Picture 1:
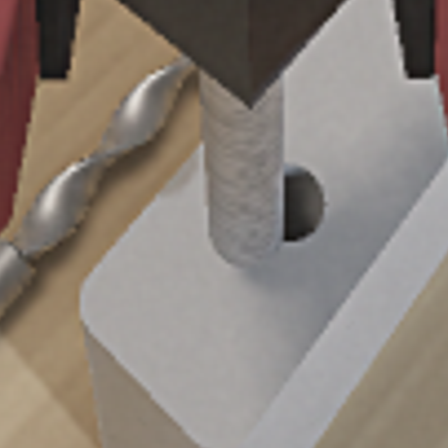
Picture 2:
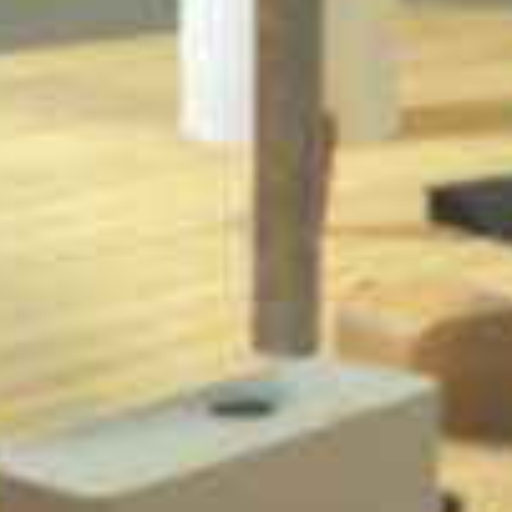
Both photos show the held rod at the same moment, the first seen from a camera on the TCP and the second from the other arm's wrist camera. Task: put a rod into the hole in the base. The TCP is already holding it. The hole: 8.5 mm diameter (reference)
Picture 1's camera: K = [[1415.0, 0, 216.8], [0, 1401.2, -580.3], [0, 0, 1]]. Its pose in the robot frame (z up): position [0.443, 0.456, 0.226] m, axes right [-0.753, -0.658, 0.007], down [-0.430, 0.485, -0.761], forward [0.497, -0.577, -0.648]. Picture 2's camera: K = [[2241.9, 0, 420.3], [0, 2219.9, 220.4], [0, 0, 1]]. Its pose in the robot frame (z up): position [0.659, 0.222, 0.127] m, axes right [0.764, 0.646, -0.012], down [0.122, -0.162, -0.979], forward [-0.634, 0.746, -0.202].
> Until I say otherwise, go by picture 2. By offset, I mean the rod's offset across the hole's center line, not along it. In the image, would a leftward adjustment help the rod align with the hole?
Yes
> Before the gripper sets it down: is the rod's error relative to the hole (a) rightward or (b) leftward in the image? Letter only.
a
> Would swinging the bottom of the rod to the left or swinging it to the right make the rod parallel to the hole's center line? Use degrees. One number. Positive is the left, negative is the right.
-1.7
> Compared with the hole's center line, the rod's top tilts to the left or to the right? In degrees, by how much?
Right, 1.7 degrees
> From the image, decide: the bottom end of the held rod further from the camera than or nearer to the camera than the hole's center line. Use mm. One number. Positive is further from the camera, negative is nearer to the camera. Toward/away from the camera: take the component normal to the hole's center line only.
4.7
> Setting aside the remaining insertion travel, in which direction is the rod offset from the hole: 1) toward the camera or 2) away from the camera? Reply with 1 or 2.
2
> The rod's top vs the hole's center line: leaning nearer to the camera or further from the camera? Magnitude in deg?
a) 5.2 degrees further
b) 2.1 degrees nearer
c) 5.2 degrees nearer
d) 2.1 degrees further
c
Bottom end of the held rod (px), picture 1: [246, 228]
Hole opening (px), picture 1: [288, 202]
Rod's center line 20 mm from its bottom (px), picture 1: [243, 133]
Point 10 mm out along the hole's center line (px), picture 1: [291, 166]
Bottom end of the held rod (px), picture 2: [286, 348]
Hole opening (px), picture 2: [243, 409]
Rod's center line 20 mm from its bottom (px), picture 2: [287, 188]
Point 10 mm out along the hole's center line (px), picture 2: [240, 328]
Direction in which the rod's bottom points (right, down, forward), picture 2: [-0.02, 0.96, 0.29]
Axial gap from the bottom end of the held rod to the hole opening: 6.2 mm
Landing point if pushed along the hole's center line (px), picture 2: [287, 397]
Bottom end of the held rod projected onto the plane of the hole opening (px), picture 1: [245, 249]
